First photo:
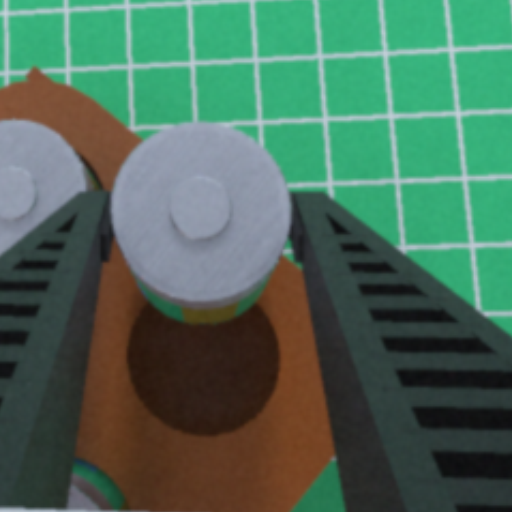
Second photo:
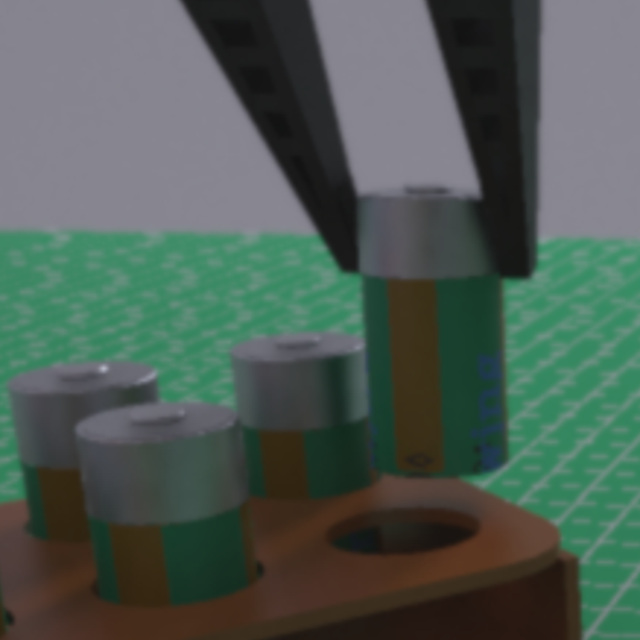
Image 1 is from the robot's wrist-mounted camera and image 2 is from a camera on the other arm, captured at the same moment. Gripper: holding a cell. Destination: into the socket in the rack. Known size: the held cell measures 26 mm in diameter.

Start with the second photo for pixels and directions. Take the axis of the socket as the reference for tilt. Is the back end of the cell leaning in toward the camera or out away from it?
away
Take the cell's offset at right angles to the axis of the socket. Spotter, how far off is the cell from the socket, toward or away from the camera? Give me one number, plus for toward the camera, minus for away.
-17 mm
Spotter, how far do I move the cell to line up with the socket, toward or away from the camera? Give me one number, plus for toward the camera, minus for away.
+17 mm
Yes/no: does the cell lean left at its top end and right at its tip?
no
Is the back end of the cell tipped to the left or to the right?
right
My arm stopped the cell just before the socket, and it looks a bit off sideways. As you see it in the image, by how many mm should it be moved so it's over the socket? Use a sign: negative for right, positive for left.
+8 mm
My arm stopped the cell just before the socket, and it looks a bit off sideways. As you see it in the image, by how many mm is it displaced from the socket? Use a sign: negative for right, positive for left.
-8 mm
